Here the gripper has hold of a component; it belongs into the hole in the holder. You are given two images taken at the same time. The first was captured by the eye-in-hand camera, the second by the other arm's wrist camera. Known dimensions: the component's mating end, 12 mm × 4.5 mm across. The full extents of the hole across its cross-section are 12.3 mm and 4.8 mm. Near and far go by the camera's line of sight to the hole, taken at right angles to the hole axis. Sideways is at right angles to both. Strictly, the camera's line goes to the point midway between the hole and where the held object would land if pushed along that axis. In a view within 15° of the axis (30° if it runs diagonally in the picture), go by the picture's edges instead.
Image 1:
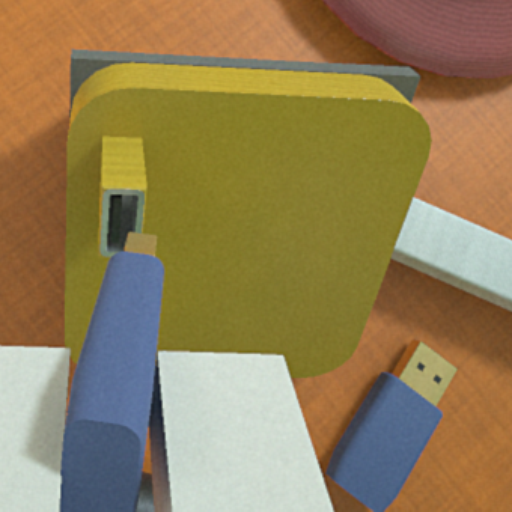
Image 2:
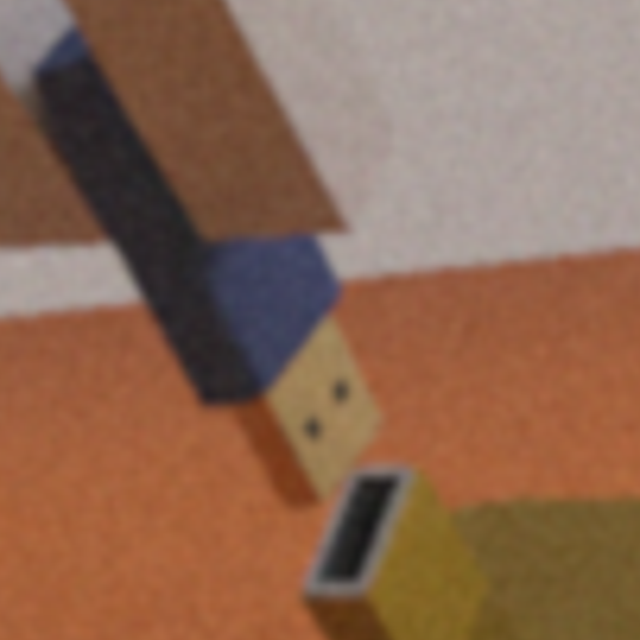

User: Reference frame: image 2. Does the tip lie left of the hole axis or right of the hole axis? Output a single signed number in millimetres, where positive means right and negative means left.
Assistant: 1.1
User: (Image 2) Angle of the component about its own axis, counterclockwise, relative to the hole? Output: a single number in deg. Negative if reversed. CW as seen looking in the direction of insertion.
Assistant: -1
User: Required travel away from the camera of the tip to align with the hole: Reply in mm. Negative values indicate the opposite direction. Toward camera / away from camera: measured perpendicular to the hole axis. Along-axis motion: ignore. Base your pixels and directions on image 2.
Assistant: 2.6
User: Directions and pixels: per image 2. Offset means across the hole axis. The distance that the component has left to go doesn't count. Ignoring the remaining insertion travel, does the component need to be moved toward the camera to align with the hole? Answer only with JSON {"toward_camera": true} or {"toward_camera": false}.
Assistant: {"toward_camera": false}
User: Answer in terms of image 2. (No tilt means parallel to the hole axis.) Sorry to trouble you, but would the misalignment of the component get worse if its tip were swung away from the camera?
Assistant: No
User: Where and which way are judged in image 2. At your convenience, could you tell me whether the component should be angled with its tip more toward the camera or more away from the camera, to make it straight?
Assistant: Away
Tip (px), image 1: (139, 268)
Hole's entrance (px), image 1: (121, 224)
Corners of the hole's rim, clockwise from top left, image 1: (109, 193), (138, 195), (133, 252), (106, 252)
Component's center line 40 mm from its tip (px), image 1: (100, 470)
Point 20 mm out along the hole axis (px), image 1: (124, 311)
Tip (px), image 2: (335, 468)
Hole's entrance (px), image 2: (358, 529)
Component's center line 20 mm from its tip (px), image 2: (231, 268)
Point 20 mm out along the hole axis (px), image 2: (265, 376)
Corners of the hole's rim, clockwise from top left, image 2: (357, 476), (402, 475), (359, 584), (313, 584)
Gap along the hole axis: 9.6 mm
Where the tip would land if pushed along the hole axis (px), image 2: (378, 539)
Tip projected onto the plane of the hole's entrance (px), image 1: (136, 230)
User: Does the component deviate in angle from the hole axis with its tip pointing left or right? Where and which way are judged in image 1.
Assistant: Right
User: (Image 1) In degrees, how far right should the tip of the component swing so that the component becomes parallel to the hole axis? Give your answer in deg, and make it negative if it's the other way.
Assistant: -7
